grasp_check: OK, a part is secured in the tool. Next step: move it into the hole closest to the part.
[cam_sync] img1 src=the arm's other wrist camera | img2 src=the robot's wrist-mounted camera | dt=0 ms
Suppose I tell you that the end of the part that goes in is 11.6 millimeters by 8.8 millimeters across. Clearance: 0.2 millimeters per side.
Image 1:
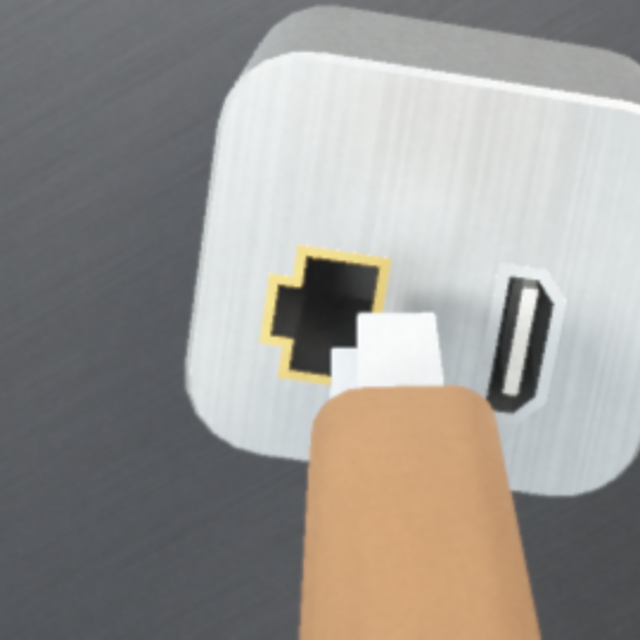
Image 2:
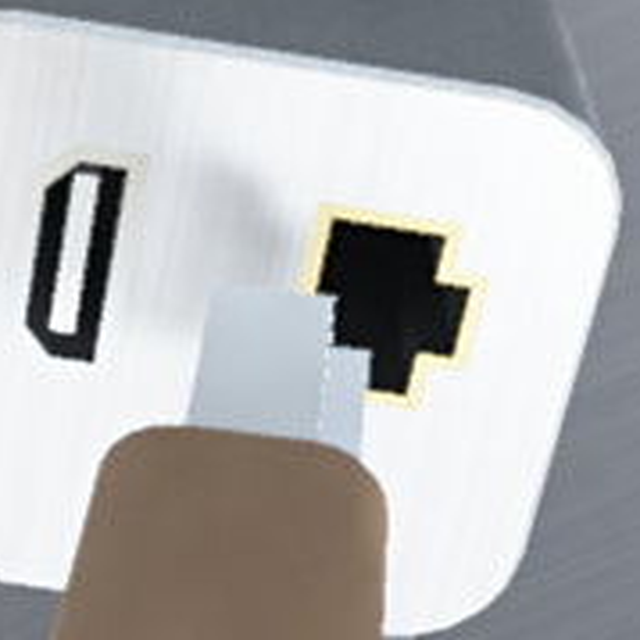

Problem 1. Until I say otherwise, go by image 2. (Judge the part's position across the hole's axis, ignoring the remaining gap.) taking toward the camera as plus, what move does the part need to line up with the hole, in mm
-1 mm

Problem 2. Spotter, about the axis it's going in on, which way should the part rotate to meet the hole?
Clockwise

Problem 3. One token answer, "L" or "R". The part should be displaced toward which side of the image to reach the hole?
R

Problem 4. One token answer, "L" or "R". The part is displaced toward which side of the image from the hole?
L

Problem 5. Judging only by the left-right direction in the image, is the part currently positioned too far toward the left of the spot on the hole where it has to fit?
Yes

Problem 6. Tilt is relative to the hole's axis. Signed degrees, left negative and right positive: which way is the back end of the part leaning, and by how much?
-6°
